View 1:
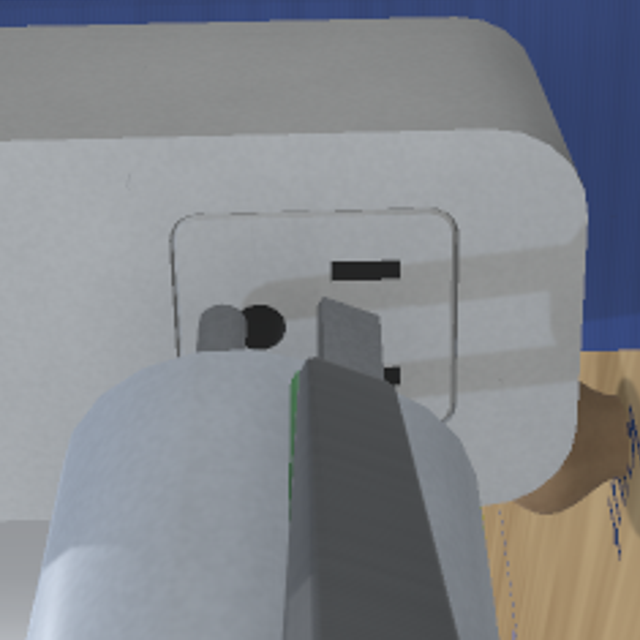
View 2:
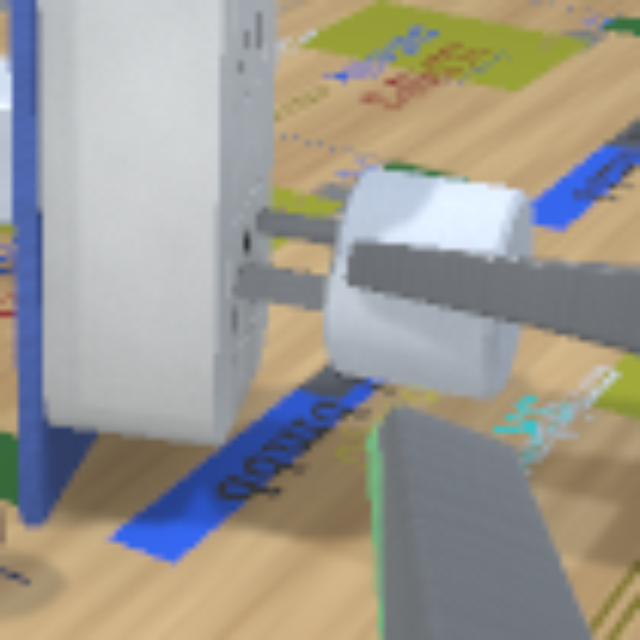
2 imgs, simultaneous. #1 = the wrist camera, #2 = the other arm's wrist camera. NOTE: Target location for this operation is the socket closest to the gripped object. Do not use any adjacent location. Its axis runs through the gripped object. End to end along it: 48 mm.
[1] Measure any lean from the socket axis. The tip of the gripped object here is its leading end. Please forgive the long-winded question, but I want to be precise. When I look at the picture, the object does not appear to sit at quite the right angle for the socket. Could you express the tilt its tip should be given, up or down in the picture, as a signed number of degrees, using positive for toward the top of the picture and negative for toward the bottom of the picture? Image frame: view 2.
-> -3°
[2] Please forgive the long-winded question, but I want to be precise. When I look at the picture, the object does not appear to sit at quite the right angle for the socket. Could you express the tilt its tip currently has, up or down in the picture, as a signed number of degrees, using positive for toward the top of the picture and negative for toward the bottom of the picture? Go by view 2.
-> +3°
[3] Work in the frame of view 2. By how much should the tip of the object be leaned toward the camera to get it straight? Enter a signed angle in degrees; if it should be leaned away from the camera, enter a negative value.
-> 7°
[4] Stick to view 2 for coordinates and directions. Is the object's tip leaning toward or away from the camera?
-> It's leaning away from the camera.
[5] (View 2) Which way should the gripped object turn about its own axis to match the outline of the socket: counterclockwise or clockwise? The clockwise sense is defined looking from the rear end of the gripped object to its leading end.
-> Counterclockwise
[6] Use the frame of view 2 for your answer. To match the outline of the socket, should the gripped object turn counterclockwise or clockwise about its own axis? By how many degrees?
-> 25 degrees counterclockwise
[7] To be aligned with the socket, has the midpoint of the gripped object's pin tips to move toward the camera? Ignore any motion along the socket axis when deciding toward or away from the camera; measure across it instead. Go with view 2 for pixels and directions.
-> No
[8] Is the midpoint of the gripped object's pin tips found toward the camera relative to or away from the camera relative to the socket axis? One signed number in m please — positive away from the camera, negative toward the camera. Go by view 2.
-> -0.0020
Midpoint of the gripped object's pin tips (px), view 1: (276, 337)
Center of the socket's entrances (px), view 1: (316, 325)
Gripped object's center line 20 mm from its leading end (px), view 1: (271, 494)
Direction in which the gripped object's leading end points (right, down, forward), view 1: [-0.02, -0.46, 0.89]
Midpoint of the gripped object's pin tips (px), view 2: (253, 252)
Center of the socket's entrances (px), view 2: (245, 271)
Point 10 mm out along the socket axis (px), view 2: (299, 277)
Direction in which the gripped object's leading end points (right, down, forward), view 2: [-0.95, -0.13, 0.29]
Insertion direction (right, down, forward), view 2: [-0.98, -0.10, 0.16]
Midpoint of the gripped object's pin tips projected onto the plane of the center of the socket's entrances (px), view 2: (246, 251)
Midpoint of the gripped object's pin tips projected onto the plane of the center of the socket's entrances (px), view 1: (276, 329)
